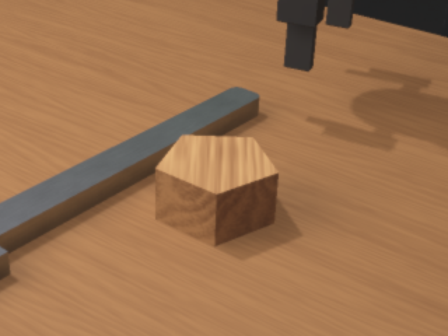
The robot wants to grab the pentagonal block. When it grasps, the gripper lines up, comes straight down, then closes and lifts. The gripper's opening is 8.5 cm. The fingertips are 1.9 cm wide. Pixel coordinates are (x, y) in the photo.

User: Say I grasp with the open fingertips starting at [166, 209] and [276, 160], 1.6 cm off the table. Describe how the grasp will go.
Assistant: It's held firmly, and lifts cleanly.
